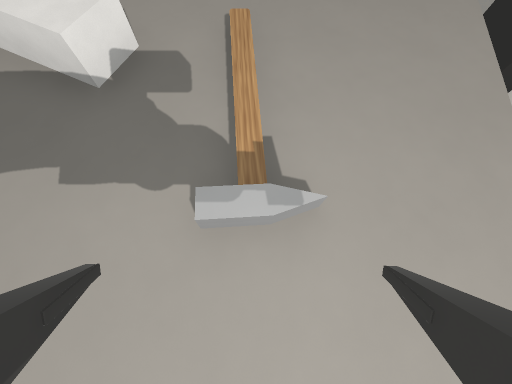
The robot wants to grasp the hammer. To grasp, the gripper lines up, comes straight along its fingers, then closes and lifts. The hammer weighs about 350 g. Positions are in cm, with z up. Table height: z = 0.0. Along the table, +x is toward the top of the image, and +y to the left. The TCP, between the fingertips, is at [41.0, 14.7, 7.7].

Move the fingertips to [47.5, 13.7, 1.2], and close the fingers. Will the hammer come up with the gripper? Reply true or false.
true
